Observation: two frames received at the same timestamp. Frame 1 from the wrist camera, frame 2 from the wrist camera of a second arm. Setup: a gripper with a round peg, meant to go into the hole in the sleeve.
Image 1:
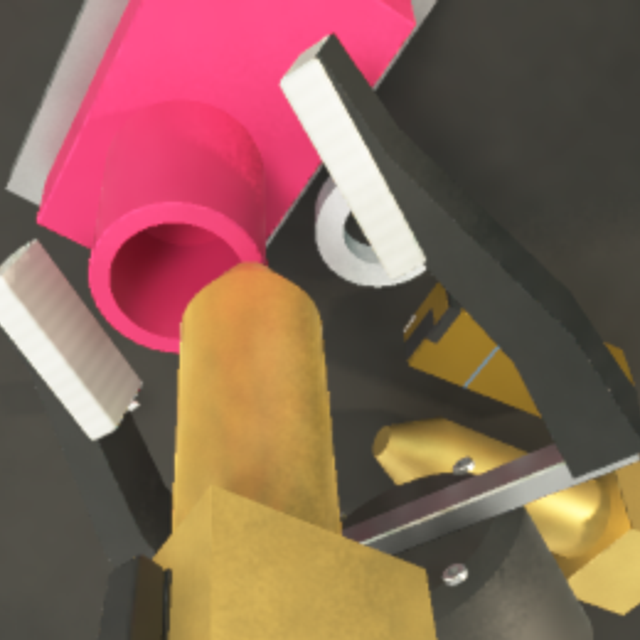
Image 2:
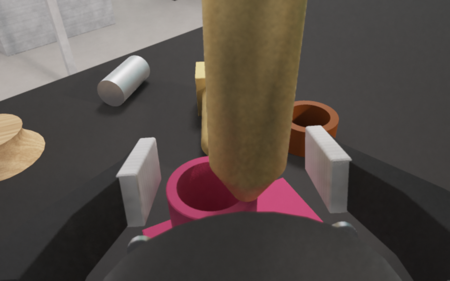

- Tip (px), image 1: (250, 282)
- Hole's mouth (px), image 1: (178, 284)
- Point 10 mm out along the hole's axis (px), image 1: (175, 316)
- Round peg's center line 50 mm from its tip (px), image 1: (254, 466)
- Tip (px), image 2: (246, 192)
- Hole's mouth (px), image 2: (211, 184)
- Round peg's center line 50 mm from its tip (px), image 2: (251, 63)
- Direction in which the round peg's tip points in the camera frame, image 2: [0.01, 0.80, 0.60]
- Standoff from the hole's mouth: 0.20 cm
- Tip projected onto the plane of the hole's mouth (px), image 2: (246, 196)
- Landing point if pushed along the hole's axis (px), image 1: (249, 276)

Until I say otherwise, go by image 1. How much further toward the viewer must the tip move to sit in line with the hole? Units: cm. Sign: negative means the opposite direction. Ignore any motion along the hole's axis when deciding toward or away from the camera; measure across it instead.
-0.24

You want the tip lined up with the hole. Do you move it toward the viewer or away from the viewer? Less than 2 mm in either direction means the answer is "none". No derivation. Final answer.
Away

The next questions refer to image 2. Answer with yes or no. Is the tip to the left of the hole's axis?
No

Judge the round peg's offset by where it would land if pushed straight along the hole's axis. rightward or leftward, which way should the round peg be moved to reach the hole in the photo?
leftward
